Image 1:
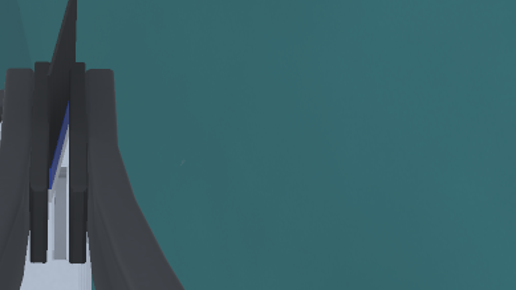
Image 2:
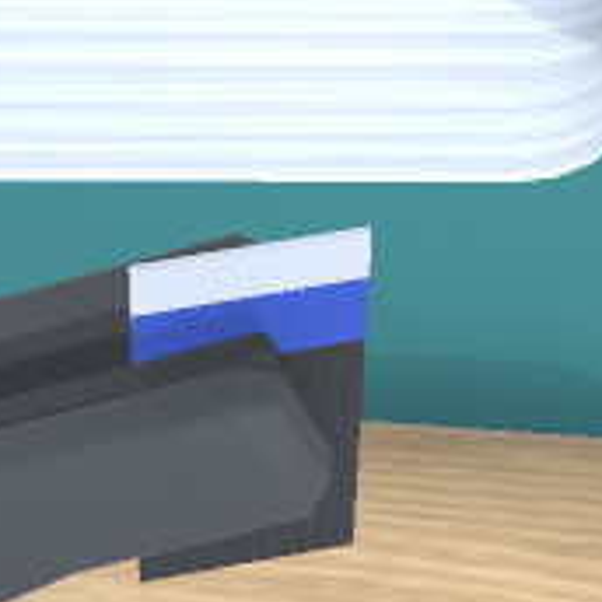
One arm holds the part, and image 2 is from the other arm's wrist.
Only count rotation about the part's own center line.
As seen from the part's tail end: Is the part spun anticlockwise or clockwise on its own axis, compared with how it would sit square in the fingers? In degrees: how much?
12 degrees clockwise

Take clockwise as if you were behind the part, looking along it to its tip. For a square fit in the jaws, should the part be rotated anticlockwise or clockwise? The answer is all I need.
anticlockwise
